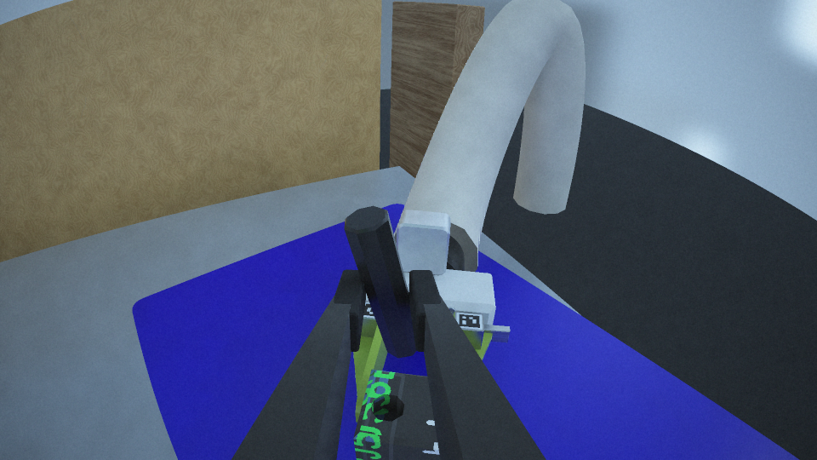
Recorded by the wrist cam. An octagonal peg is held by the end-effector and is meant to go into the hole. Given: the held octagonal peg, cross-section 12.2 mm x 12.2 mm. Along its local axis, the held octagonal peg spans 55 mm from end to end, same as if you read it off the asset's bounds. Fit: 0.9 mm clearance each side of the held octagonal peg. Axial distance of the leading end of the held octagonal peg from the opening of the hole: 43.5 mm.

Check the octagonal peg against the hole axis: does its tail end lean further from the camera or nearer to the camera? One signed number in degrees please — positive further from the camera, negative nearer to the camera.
-4
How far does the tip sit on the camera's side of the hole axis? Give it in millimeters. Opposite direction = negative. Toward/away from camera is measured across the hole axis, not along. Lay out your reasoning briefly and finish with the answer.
Tip at (404, 344), hole at (387, 407)
Gap along the axis ≈ 43.5 mm
Pushed straight in, it lands at (401, 412)
Its miss has a component of 4.3 px nearer to the camera
Scale that way ≈ 1.87 px/mm
Offset = 4.3 / 1.87 = 2.3 mm
=> 2.3
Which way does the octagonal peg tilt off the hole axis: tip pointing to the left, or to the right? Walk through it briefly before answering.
Tip at (404, 344)
50 mm back along its center line: (369, 231)
If it were straight, that would be at (409, 222)
The difference has a component of 39.3 px to the left
At about 3.57 px/mm, that's 39.3 / 3.57 = 11.0 mm
Its tail end leans asin(11.0 / 50) = 13° that way, so its tip points to the right
=> Right
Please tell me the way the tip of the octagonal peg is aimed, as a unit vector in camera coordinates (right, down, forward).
[0.19, 0.81, 0.56]
